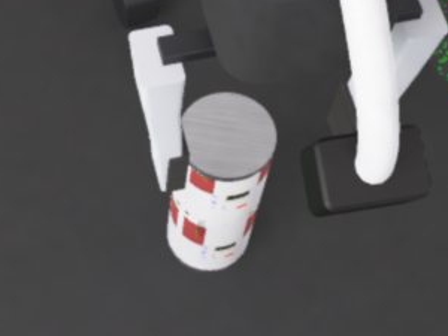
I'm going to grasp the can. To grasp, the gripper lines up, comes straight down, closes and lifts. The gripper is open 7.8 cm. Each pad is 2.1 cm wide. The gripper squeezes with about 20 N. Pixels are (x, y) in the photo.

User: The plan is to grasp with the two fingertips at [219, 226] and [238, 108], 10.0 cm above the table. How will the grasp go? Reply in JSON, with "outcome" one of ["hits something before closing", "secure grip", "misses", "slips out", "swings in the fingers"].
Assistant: {"outcome": "secure grip"}
